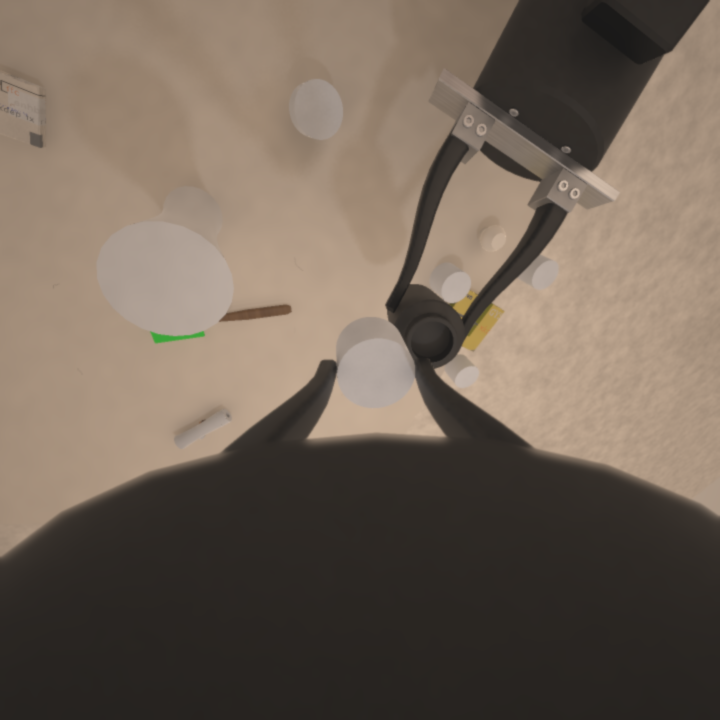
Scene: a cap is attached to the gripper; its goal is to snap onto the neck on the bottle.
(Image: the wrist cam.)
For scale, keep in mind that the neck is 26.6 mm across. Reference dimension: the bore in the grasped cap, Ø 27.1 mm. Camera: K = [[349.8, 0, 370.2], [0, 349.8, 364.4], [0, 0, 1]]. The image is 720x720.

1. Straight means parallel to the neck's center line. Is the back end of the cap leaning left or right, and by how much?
Right, 4°
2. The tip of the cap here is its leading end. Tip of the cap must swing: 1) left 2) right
2
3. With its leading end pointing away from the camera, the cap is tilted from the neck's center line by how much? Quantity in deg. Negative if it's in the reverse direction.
-9
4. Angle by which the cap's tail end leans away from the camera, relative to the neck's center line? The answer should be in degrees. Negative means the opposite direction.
9
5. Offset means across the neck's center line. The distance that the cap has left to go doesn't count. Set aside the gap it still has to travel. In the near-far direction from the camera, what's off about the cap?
It's too near the camera.
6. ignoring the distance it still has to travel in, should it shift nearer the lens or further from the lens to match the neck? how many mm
further from the lens, 11 mm
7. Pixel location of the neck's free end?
(432, 342)
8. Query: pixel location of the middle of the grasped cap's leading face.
(369, 348)
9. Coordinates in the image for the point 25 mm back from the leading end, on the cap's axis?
(376, 373)
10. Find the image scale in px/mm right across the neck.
2.0
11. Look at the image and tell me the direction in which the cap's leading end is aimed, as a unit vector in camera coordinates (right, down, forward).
[-0.11, -0.44, 0.89]
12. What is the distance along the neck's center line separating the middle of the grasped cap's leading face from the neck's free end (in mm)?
16 mm
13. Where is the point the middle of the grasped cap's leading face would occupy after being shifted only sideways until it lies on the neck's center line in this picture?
(437, 351)
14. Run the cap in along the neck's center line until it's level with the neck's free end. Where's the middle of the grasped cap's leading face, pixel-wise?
(370, 339)
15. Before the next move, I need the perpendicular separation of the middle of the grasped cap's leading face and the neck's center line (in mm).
32 mm
